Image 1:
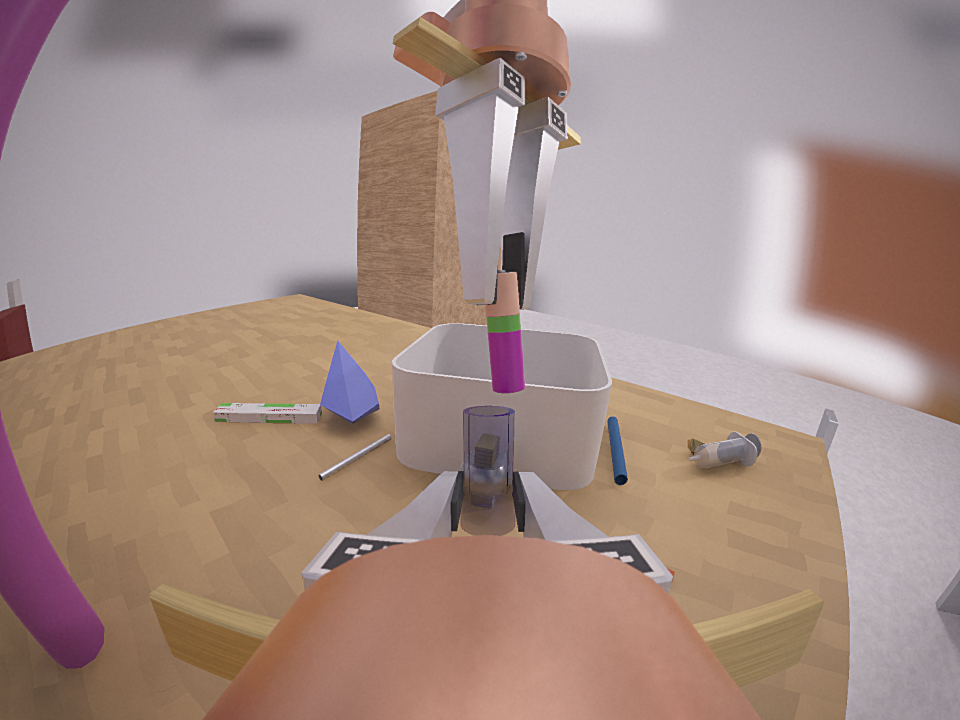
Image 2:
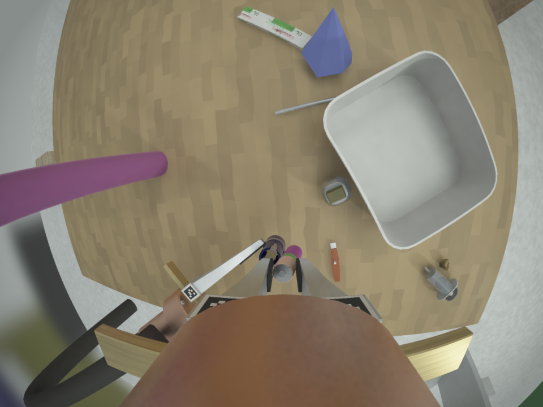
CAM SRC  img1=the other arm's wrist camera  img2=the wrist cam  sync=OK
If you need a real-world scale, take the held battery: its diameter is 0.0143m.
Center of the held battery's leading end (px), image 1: (508, 389)
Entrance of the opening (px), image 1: (488, 410)
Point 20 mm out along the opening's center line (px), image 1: (489, 359)
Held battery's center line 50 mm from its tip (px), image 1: (499, 273)
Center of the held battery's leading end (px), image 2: (294, 252)
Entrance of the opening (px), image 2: (269, 258)
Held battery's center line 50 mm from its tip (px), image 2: (282, 273)
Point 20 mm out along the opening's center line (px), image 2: (266, 265)
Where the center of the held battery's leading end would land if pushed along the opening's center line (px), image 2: (294, 251)
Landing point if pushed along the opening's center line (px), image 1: (508, 400)
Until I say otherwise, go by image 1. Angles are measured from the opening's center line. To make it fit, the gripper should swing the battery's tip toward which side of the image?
Left
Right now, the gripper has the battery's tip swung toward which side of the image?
Right
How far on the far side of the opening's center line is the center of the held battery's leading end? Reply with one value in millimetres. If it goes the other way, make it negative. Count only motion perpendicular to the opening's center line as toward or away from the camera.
21
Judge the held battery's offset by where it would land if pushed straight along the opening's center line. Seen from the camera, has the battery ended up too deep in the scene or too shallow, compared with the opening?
Too deep
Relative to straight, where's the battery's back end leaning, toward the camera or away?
It's leaning toward the camera.
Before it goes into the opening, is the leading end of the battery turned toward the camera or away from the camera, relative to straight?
away
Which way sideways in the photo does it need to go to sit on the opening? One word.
left
